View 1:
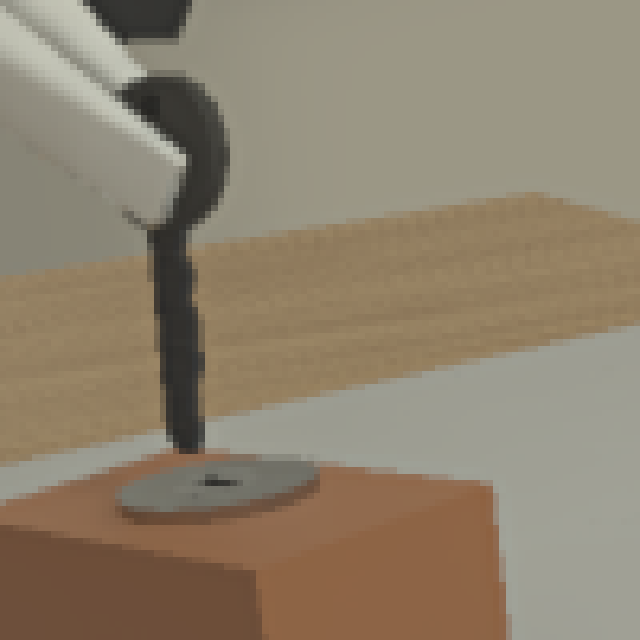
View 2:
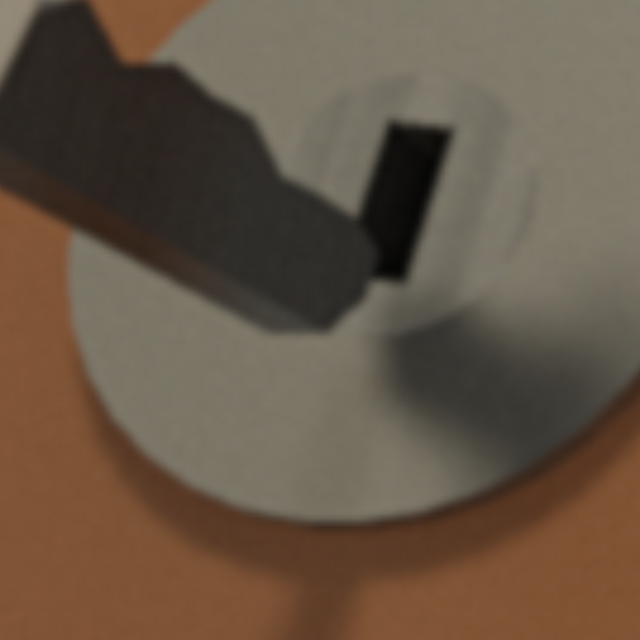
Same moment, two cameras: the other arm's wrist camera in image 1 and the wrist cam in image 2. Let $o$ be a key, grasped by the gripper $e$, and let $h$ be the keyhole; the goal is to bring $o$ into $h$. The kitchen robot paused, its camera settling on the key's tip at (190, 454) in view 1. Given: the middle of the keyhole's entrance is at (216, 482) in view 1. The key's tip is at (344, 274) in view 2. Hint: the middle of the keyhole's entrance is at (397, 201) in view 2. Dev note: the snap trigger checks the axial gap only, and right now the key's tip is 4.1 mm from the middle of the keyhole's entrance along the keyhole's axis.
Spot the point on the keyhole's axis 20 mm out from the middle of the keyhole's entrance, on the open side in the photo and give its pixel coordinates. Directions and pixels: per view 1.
(197, 349)

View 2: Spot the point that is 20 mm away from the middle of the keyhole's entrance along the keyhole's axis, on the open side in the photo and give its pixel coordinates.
(227, 64)

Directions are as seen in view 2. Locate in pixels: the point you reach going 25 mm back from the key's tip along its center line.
(54, 96)

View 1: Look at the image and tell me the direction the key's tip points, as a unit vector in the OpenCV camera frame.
[0.09, 0.97, 0.22]

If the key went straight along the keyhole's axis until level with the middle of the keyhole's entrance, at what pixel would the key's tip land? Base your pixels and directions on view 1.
(194, 480)

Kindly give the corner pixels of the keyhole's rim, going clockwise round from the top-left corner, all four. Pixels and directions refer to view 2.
(388, 119), (456, 127), (407, 285), (336, 277)

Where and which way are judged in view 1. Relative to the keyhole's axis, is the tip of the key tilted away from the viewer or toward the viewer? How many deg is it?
toward, 2.5°

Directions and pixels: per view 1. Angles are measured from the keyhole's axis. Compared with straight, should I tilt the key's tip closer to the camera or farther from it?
Farther from the camera.

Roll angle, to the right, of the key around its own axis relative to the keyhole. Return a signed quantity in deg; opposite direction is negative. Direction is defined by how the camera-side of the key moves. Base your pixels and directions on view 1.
7.3

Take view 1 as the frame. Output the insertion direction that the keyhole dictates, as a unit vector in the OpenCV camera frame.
[0.15, 0.95, 0.26]

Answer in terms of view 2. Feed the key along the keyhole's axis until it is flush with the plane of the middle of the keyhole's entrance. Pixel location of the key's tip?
(376, 296)

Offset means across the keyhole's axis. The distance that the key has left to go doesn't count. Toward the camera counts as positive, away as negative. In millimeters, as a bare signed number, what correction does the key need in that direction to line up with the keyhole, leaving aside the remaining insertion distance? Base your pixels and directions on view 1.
3.4

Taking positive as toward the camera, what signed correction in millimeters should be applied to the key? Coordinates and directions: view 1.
+3.4 mm

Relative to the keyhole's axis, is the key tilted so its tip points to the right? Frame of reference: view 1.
no

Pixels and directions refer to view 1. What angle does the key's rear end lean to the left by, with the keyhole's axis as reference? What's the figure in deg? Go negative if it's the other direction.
-3.2

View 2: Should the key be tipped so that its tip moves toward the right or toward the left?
Its tip should move toward the left.

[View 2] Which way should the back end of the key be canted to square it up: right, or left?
It should be canted right.
